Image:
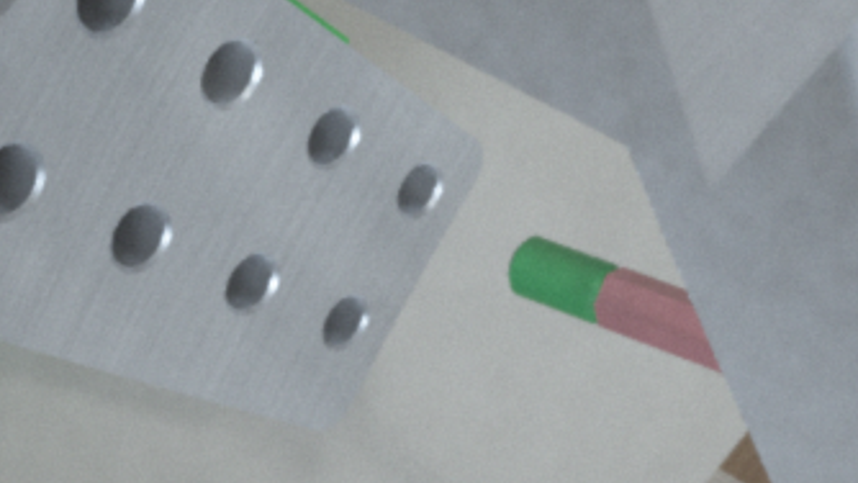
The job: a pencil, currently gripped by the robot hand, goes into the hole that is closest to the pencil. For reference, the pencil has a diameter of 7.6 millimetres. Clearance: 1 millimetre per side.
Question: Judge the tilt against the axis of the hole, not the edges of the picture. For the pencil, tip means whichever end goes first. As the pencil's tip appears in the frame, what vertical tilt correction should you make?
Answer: Tip tilted up

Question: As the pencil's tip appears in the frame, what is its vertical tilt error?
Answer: Tip tilted down

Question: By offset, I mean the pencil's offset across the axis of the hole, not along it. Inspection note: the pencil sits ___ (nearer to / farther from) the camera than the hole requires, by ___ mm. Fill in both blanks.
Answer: Farther from, 5.0 mm

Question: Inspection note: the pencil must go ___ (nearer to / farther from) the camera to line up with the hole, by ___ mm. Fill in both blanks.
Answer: Nearer to, 5.0 mm

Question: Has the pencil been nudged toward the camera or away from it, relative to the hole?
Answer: Away from it

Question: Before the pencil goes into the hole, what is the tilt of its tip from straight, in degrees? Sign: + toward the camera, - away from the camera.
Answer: +4°

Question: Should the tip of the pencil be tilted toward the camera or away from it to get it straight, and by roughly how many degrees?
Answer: Away from the camera, 4°

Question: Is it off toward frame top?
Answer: No

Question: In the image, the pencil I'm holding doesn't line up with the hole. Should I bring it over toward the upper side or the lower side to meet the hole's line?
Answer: upper

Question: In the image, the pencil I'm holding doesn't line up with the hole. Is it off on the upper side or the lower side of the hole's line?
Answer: lower
